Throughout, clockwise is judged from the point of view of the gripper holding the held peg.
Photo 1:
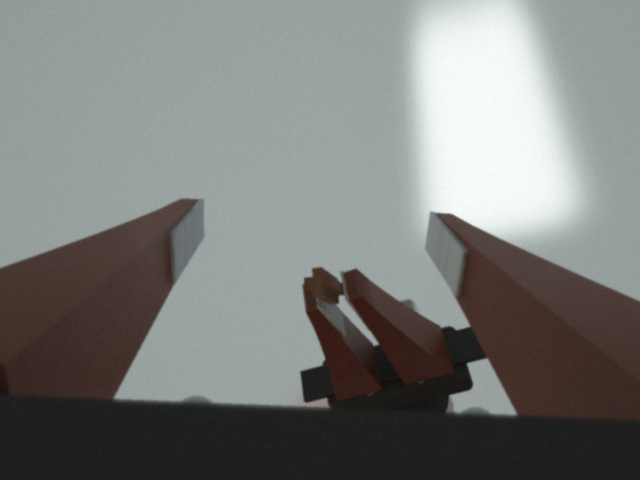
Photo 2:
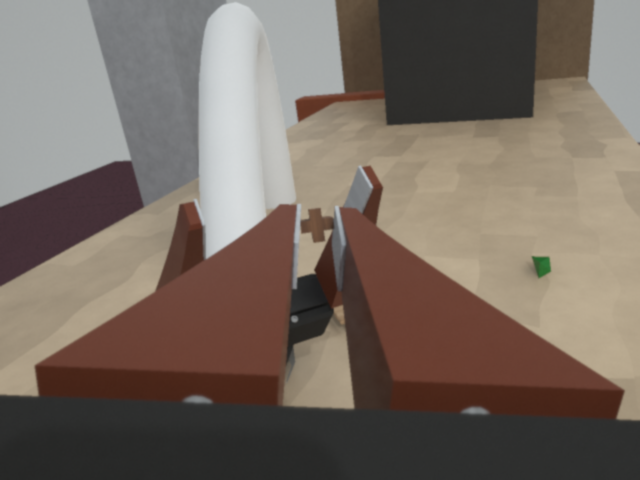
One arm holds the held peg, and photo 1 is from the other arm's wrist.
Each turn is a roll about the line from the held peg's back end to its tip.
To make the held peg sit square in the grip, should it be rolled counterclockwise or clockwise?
clockwise
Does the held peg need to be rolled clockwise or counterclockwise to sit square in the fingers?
clockwise
